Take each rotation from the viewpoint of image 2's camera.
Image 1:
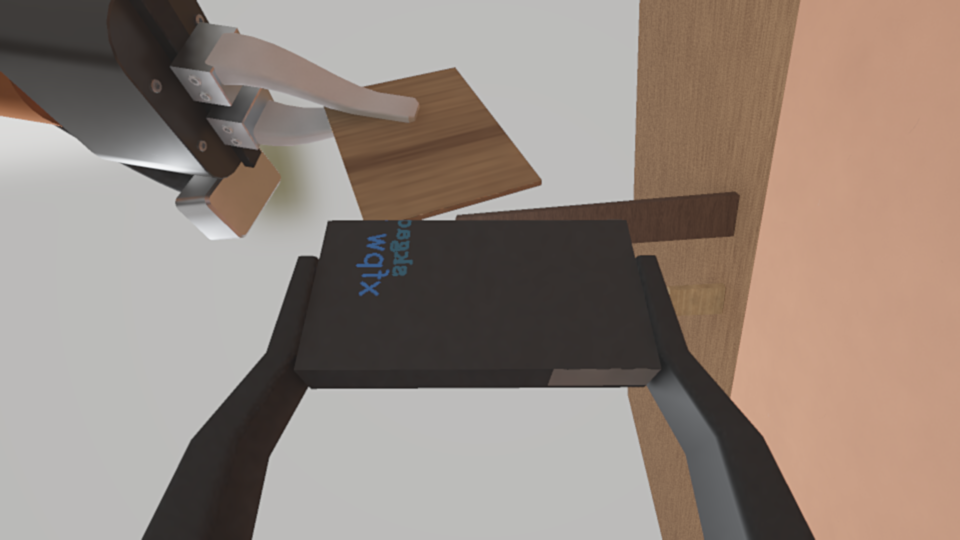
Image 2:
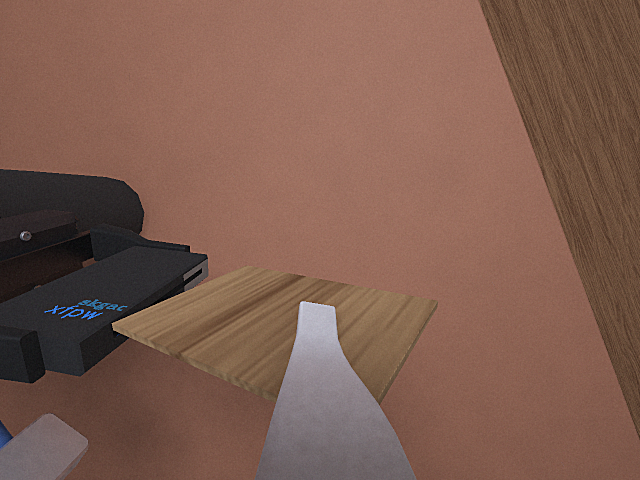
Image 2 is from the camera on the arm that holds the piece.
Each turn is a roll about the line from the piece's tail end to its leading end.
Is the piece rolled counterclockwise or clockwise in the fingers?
counterclockwise
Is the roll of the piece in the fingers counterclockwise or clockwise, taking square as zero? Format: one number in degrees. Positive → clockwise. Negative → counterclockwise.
-3
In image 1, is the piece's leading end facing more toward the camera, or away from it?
toward
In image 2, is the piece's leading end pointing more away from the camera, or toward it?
away
